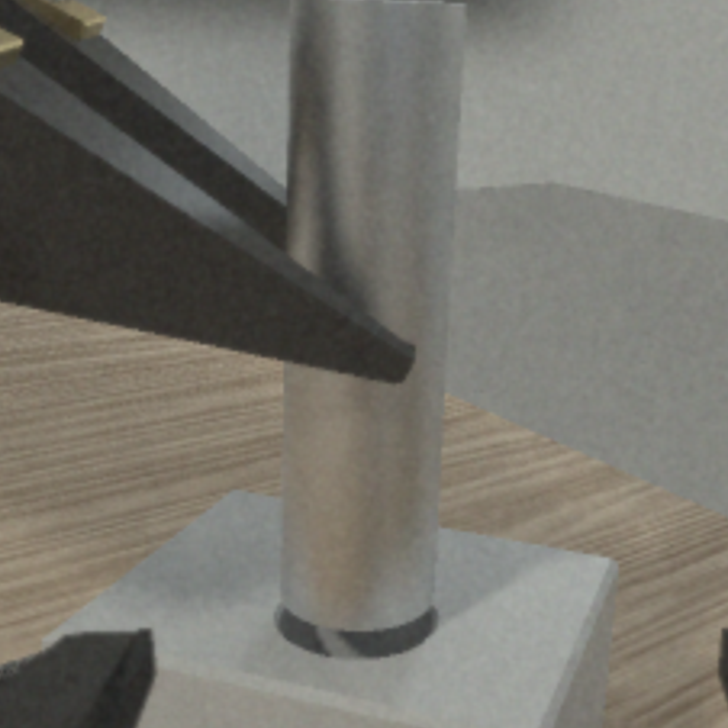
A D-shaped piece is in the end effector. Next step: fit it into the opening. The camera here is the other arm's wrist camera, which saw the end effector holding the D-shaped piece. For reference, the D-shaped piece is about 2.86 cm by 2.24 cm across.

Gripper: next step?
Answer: It's lined up and straight, so guide it straight in.
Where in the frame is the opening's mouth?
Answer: (356, 615)
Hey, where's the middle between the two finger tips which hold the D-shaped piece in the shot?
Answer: (406, 334)
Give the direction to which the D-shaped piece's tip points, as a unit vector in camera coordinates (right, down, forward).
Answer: [-0.05, 0.96, 0.28]
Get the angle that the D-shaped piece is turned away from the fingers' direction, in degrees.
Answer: 64.3
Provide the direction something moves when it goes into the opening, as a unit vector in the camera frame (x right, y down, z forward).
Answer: [-0.06, 0.96, 0.28]
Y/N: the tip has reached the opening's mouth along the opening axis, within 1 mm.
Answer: No
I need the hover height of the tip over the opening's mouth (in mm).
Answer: 4.9
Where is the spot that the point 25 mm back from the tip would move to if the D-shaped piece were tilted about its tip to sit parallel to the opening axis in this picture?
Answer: (362, 467)
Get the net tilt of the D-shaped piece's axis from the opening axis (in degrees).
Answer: 0.2
